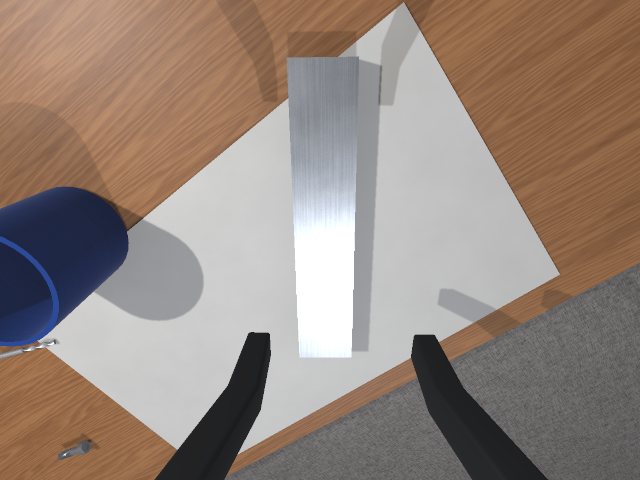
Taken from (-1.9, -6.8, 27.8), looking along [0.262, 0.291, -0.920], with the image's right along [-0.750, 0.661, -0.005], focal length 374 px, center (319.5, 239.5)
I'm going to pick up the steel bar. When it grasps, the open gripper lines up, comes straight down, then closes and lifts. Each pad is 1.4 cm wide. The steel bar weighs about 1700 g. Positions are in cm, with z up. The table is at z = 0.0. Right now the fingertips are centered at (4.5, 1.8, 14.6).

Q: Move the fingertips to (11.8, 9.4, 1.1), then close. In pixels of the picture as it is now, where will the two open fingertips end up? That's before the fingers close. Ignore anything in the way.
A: (290, 343) and (360, 343)

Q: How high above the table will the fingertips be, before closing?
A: 1.1 cm

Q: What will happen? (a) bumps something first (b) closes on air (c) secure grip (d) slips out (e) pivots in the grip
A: e
